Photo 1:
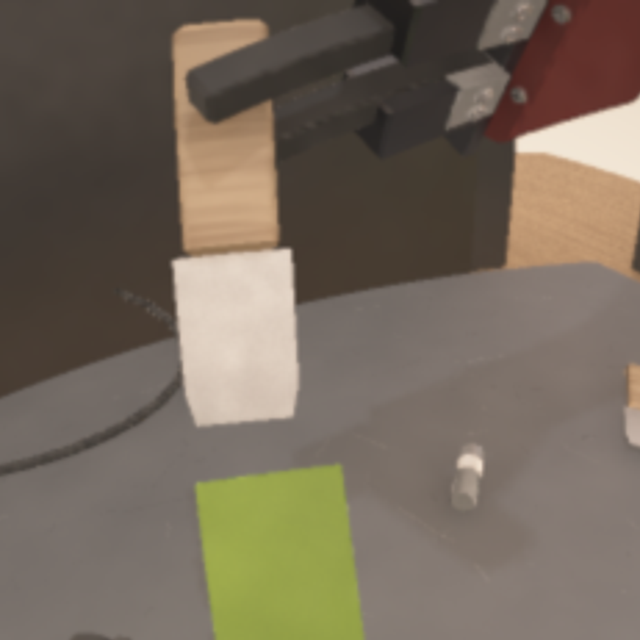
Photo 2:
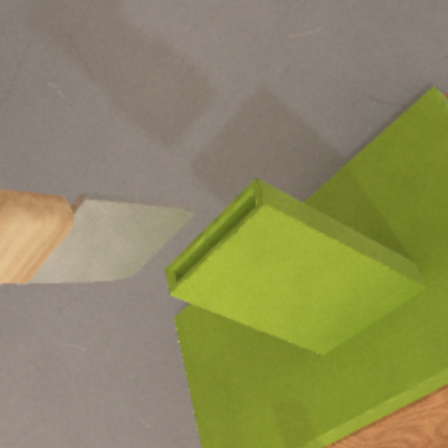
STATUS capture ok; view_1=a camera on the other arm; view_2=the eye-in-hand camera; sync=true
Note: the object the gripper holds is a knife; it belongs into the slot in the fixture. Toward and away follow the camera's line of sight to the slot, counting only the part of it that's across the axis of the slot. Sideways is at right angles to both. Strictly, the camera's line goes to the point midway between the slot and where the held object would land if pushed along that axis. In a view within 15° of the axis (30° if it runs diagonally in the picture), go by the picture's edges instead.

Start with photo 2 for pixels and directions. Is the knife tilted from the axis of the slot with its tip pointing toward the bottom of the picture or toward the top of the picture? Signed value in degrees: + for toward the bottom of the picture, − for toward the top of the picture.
-12
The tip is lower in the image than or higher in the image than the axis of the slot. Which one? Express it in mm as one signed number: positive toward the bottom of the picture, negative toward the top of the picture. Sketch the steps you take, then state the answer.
Tip at (162, 245), slot at (209, 240)
Gap along the axis ≈ 13.3 mm
Pushed straight in, it lands at (202, 262)
Its miss has a component of 23.5 px toward the bottom of the picture
Scale that way ≈ 4.17 px/mm
Offset = 23.5 / 4.17 = 5.6 mm
Answer: 5.6
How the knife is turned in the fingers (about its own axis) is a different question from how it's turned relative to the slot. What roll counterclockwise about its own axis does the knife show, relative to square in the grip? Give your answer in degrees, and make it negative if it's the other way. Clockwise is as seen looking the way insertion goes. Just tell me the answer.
1
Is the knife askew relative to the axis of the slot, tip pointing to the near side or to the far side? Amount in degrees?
Far side, 24°
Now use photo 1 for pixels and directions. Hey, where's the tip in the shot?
(244, 420)
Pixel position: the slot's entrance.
(268, 476)
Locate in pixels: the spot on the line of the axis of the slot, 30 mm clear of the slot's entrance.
(254, 360)
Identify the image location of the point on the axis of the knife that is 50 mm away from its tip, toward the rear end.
(229, 209)
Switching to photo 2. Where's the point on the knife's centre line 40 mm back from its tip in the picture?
(45, 241)
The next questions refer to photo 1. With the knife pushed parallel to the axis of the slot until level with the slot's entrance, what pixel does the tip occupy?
(251, 475)
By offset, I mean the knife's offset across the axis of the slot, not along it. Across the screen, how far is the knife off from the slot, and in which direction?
4.0 mm to the left
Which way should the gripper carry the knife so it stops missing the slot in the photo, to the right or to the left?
It should carry it to the right.
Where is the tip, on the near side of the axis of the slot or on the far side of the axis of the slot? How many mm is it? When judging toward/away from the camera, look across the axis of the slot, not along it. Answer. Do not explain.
Near side, 4.3 mm
